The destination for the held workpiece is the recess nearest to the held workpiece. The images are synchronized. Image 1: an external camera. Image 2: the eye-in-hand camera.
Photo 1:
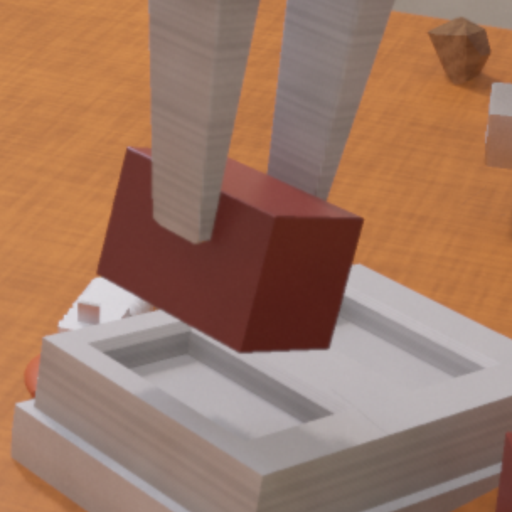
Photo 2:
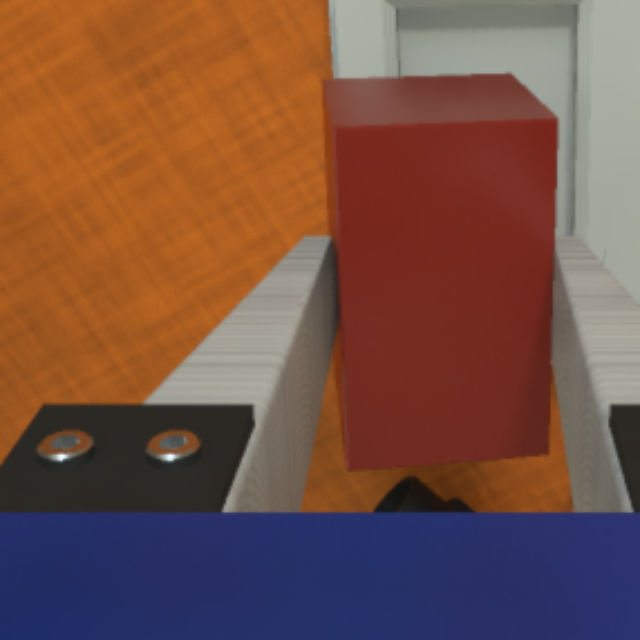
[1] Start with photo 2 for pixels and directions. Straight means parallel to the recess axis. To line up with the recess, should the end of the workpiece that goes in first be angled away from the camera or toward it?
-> toward
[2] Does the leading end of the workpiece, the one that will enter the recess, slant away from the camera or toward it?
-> away
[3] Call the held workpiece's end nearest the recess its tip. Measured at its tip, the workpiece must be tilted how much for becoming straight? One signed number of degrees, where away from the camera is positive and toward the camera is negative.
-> -2°
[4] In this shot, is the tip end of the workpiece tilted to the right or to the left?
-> It's tilted to the left.
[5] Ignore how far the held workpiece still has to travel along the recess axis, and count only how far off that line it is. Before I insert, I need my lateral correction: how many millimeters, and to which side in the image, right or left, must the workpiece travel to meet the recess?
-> 10.6 mm, right
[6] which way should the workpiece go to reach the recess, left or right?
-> right
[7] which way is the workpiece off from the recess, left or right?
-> left
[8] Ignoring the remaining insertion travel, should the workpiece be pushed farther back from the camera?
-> No.
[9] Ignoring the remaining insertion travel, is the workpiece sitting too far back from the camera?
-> Yes.
